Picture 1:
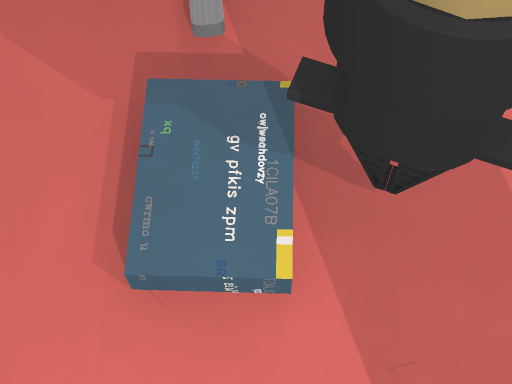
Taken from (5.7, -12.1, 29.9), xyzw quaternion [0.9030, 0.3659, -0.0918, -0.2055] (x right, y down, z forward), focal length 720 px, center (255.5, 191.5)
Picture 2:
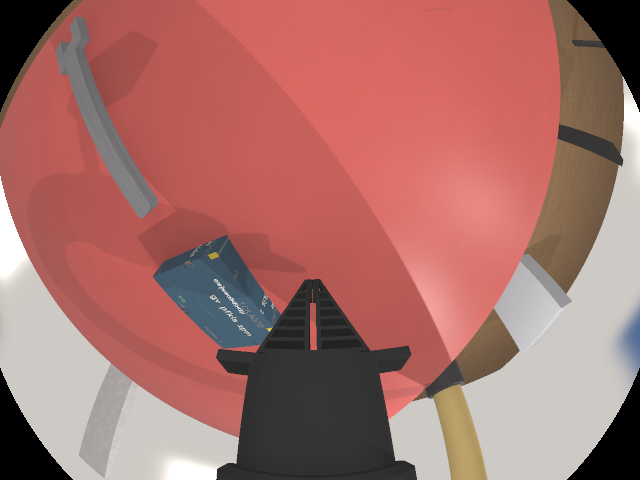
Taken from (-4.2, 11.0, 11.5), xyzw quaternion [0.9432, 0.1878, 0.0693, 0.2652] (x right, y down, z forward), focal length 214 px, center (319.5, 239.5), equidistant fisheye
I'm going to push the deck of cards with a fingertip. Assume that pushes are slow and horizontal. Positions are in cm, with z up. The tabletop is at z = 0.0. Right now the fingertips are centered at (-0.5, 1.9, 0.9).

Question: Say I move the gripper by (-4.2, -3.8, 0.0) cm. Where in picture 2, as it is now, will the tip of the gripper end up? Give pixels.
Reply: (242, 299)

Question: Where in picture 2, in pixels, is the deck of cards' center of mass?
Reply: (222, 304)

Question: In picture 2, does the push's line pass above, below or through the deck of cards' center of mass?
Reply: Through it

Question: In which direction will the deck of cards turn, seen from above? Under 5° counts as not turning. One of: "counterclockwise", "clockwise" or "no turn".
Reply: no turn

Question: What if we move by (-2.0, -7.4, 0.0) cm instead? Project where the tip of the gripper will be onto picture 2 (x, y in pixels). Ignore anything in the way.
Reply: (259, 330)

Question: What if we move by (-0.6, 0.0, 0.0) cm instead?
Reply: (303, 279)

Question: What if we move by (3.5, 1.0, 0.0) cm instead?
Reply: (365, 284)

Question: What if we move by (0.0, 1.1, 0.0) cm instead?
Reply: (318, 269)
